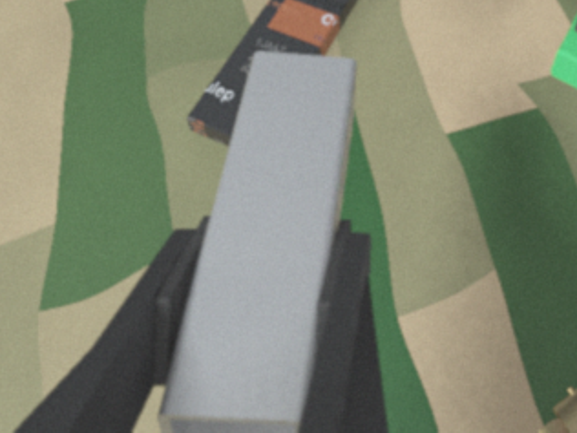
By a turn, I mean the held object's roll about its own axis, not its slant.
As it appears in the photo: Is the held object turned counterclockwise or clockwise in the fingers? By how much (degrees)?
Clockwise, 5°
